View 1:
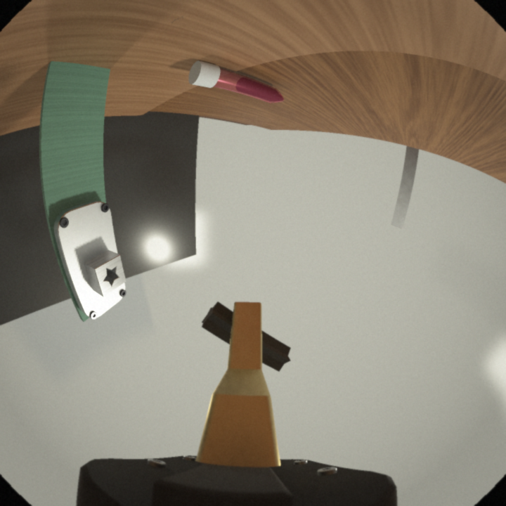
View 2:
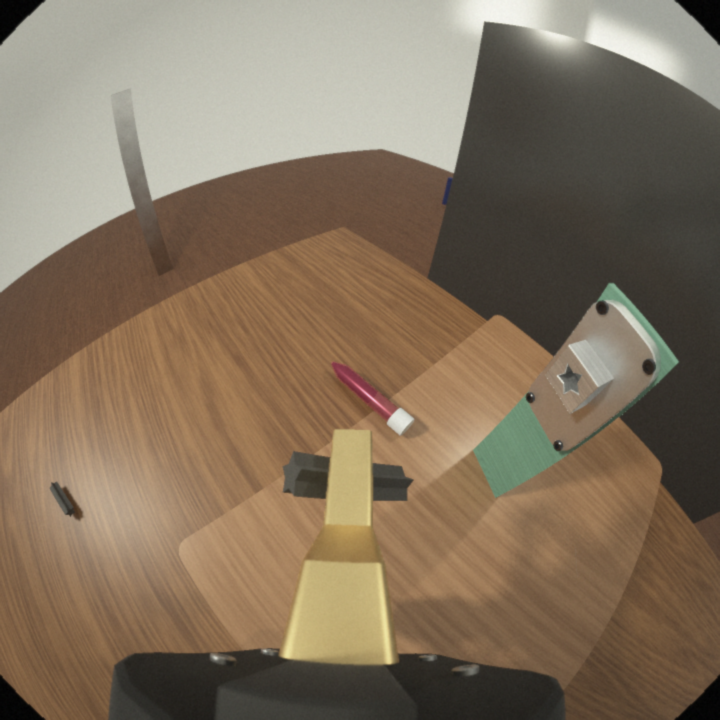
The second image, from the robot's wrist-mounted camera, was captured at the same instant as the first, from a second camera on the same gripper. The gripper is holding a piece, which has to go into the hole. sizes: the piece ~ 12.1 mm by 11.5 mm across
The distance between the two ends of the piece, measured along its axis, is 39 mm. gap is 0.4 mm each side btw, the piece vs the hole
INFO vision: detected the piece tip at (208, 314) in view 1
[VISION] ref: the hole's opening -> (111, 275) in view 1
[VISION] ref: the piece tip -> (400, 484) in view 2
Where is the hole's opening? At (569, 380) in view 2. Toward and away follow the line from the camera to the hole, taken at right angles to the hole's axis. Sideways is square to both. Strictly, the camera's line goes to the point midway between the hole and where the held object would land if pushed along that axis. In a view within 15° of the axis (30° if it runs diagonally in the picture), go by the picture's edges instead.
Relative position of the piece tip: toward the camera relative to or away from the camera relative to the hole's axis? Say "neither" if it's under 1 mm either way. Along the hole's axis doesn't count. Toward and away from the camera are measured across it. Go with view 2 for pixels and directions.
Away
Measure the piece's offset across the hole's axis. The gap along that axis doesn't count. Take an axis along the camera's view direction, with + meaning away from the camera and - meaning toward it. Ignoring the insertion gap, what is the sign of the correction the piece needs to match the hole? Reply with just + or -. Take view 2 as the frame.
-
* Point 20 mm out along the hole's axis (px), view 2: (541, 392)
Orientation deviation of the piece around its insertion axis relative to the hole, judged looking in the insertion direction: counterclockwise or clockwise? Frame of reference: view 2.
counterclockwise
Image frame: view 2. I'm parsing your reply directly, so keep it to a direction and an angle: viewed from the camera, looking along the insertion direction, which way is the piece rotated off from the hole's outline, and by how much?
counterclockwise 13°
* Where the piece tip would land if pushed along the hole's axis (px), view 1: (94, 263)
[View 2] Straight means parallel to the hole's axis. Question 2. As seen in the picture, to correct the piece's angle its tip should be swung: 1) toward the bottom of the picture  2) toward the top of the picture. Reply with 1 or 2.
2
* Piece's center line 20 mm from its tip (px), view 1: (249, 339)
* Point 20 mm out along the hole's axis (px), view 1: (129, 285)
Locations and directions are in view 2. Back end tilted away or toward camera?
toward
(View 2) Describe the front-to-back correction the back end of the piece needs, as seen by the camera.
Leaning away from the camera
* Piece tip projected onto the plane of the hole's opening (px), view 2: (563, 416)
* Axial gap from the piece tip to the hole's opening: 82.6 mm
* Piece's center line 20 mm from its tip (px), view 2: (350, 481)
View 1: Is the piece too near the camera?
Yes
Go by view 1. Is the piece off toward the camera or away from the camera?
toward the camera
